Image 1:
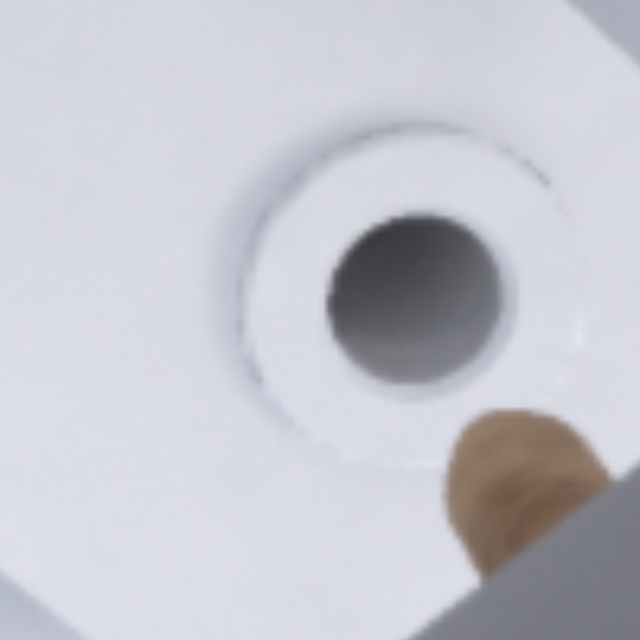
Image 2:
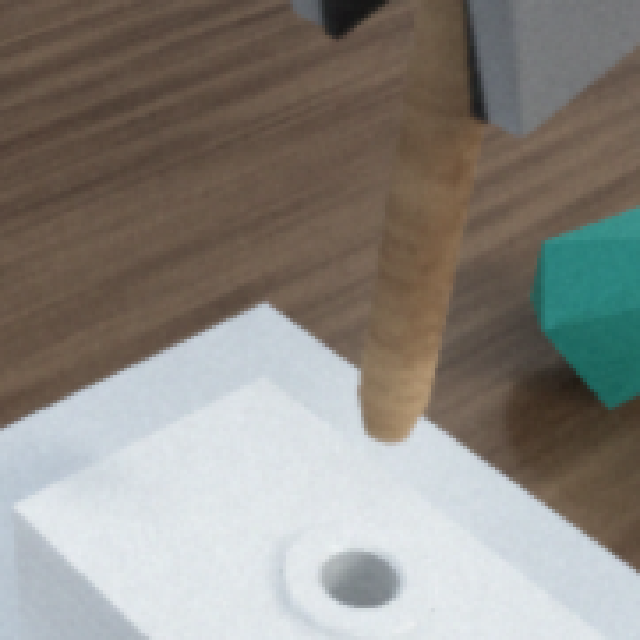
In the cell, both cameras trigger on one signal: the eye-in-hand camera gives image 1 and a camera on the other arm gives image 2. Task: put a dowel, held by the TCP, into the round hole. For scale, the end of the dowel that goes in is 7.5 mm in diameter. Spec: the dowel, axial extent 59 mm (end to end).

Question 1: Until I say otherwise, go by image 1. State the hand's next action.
It's lined up and straight, so guide it straight in.
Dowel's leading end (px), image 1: [503, 459]
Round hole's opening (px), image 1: [418, 304]
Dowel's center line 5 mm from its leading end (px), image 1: [524, 492]
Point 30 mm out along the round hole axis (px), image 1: [546, 492]
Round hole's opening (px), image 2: [360, 574]
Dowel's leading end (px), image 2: [387, 428]
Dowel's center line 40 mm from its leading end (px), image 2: [452, 65]
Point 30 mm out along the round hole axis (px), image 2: [402, 378]
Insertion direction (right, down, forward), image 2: [-0.03, 0.66, 0.75]
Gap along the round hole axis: 23.6 mm
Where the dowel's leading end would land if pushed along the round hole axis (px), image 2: [355, 577]
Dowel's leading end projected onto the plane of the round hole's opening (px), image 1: [407, 314]
